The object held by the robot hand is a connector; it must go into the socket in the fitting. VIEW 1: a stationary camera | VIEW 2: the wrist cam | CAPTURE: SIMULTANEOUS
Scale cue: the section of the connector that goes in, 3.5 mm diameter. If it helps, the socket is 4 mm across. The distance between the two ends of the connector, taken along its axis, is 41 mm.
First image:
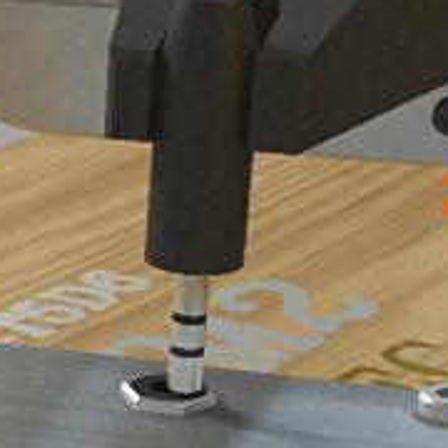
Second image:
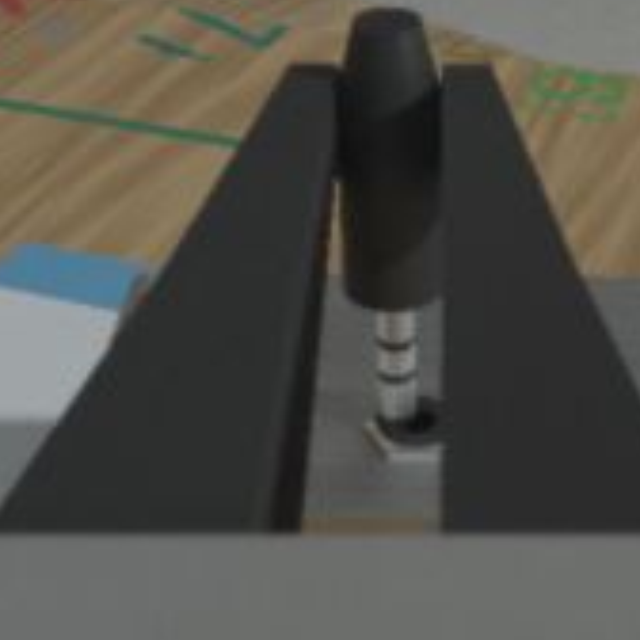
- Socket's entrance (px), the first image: (168, 387)
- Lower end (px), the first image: (183, 391)
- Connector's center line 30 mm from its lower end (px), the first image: (206, 104)
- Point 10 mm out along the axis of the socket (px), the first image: (174, 295)
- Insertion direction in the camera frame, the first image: [0.00, 0.92, 0.40]
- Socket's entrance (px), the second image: (416, 421)
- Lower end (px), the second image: (398, 412)
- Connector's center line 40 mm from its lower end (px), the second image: (386, 30)
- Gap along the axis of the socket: 0.2 mm
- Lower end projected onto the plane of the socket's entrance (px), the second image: (398, 414)
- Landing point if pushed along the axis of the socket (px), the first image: (183, 392)
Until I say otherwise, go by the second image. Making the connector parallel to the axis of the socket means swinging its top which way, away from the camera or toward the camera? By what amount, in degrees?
0.0°
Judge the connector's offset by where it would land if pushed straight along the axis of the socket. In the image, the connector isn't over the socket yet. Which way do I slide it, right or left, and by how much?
Right, 1.7 mm
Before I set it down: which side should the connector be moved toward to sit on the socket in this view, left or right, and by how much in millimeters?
Right, 1.7 millimeters
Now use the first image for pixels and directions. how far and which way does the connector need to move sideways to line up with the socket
1.6 mm left
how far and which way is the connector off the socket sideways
1.6 mm right
